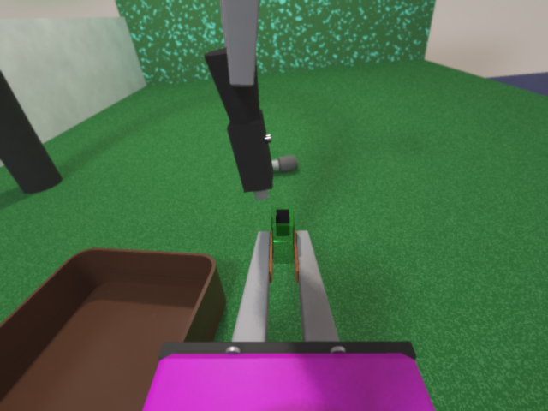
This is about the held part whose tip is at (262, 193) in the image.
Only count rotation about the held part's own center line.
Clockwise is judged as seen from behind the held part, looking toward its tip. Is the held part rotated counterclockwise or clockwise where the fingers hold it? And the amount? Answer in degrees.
Clockwise, 11.6 degrees
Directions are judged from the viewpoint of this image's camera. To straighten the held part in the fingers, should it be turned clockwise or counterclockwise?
Counterclockwise
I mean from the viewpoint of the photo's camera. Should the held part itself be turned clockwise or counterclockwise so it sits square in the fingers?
Counterclockwise
